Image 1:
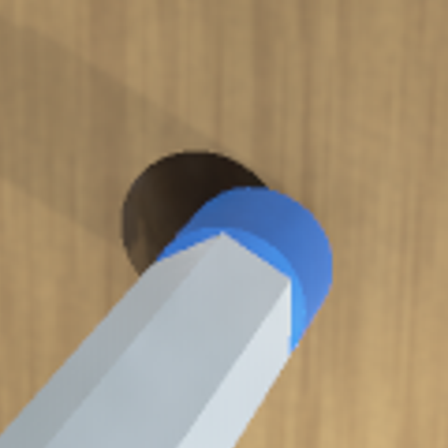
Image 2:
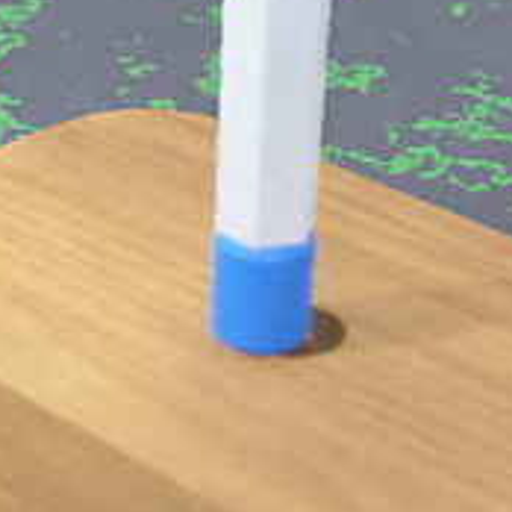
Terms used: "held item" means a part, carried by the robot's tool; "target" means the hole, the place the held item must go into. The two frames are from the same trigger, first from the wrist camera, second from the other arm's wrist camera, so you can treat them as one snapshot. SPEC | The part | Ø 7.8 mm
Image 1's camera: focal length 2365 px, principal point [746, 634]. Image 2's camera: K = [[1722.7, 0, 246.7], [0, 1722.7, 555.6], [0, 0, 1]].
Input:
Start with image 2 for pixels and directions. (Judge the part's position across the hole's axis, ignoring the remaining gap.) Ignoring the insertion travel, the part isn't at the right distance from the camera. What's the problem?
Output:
It's too close to the camera.
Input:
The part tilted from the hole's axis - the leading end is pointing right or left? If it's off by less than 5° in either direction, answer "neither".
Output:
neither
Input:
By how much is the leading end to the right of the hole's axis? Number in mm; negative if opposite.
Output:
-2.7
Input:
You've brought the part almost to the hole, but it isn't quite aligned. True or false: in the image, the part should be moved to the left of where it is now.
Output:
False
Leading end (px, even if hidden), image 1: [262, 256]
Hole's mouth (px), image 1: [203, 232]
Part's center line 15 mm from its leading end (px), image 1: [196, 343]
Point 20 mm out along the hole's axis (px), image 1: [111, 354]
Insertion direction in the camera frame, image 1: [0.00, -0.43, 0.90]
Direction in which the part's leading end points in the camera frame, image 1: [0.02, -0.42, 0.91]
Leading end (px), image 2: [259, 337]
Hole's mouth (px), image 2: [293, 329]
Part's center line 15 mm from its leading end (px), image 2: [269, 161]
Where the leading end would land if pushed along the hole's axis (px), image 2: [259, 339]
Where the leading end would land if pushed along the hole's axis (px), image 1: [263, 254]
